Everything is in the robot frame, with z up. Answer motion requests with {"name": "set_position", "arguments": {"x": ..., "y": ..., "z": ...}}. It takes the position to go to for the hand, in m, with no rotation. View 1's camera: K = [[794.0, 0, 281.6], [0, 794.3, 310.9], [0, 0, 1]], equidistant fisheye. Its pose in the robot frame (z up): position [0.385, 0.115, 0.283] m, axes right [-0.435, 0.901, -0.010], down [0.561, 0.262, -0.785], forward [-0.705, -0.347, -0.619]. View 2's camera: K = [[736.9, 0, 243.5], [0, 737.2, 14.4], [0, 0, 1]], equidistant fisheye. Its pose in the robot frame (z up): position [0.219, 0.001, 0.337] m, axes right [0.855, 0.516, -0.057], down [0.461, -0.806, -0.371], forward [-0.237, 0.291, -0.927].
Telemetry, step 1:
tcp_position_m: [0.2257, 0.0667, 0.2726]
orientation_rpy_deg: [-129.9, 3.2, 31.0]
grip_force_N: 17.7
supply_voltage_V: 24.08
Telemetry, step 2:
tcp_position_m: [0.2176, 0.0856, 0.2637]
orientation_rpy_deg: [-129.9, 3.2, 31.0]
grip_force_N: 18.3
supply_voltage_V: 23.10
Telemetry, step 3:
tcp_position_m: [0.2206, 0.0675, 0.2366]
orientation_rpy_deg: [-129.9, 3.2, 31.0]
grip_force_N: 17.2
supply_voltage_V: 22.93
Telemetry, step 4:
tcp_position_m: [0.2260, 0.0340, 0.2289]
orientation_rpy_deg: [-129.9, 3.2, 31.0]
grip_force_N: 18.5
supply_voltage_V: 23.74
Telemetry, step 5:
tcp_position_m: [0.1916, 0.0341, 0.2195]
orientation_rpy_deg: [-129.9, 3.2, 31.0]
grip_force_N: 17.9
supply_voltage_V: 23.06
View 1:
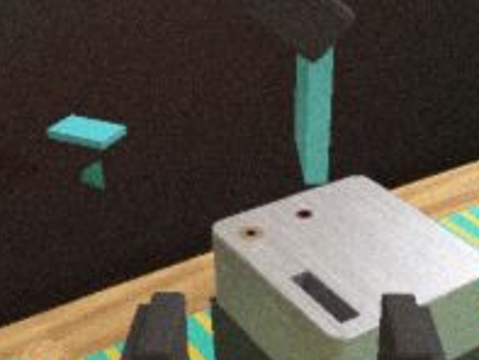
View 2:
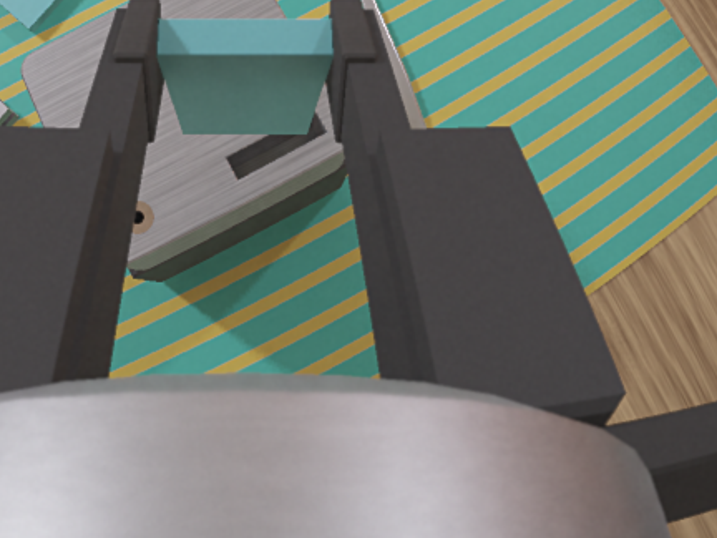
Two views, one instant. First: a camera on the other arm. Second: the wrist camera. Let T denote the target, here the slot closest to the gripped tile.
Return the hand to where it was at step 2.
{"name": "set_position", "arguments": {"x": 0.2176, "y": 0.0856, "z": 0.2637}}
